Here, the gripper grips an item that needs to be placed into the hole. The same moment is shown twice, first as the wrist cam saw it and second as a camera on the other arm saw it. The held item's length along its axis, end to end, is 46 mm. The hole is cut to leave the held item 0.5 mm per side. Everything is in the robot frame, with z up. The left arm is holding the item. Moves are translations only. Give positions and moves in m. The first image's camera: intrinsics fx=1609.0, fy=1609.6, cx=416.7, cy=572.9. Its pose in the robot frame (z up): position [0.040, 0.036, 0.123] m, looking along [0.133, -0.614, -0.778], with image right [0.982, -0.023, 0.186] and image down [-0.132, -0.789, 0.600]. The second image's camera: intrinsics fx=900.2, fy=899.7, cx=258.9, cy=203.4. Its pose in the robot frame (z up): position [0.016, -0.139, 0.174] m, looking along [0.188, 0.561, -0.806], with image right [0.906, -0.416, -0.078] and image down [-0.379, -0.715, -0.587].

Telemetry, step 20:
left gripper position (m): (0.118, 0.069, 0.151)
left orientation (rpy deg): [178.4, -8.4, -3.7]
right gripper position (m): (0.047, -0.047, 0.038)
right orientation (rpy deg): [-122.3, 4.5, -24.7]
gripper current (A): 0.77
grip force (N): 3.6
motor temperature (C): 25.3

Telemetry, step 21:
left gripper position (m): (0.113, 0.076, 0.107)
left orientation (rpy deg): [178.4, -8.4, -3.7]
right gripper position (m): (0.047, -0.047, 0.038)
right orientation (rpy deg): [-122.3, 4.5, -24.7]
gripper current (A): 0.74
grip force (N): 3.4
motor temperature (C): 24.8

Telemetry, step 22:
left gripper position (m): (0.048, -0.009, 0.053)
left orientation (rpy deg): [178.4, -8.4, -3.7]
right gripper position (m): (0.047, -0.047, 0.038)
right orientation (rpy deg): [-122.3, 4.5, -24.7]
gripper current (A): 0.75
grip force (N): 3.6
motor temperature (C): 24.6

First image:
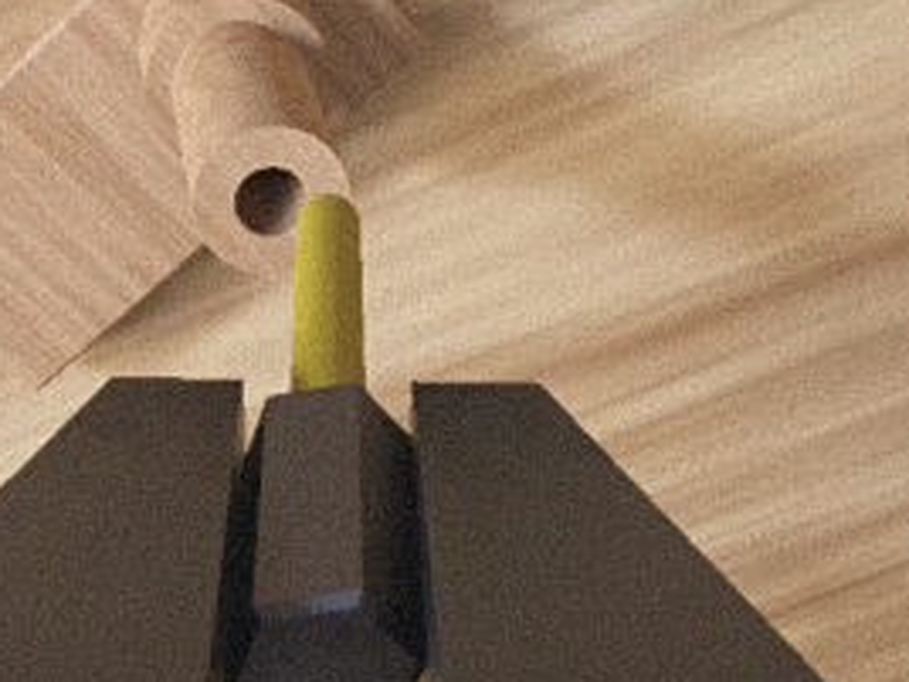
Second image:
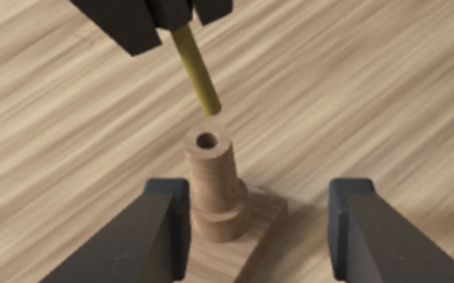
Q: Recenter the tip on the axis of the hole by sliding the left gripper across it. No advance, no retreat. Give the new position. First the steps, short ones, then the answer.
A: Now at (0.048, -0.009, 0.053)
Move by (-0.003, -0.002, 0.000)
x: 0.048 - 0.003 = 0.045
y: -0.009 - 0.002 = -0.011
z: 0.053 + 0.000 = 0.053
Answer: (0.045, -0.011, 0.053)
